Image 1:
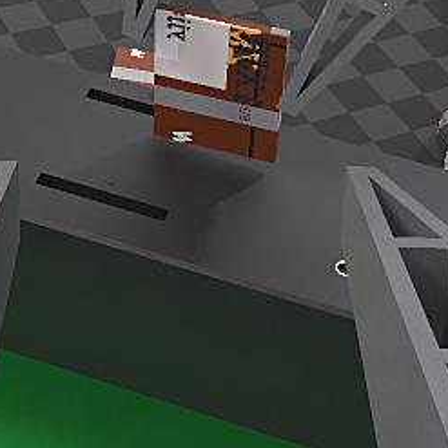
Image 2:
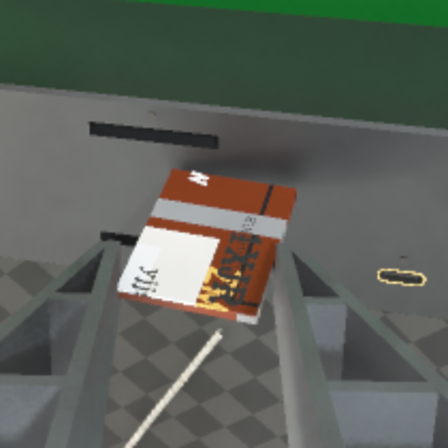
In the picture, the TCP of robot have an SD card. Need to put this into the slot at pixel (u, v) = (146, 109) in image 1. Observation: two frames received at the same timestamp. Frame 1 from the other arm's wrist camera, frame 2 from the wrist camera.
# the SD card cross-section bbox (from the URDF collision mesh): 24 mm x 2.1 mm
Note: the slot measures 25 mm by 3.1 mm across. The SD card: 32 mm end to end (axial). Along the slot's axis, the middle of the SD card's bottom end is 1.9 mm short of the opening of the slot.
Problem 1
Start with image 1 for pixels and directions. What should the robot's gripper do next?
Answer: Tilt the SD card's tail end 4 degrees to the right and 4 degrees away from the viewer, pivoting on its leading end. Shift the SD card 14.2 mm to the left and 10.2 mm away from the viewer. Then push it straight in.

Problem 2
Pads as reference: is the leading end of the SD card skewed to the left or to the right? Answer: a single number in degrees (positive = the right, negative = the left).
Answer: 15
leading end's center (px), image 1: x=214, y=146
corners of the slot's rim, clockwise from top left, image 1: x=90, y=87, x=209, y=121, x=204, y=130, x=85, y=97
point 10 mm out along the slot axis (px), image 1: x=151, y=70
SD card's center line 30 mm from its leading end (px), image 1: x=221, y=27
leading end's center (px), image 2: x=233, y=182
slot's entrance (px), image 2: x=152, y=135
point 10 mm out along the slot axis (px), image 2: x=138, y=165
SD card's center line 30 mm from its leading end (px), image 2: x=188, y=298
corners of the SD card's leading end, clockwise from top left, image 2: x=172, y=168, x=297, y=187, x=296, y=196, x=173, y=176
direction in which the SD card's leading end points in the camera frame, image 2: [0.29, -0.65, 0.71]
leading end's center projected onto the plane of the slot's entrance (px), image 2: x=235, y=176
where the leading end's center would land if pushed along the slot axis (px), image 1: x=213, y=153

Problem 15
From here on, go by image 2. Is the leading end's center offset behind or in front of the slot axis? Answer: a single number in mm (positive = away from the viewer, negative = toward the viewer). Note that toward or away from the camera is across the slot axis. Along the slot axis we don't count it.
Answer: 1.8

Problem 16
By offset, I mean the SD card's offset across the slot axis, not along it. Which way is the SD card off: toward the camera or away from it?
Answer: Away from the camera, 1.8 mm.
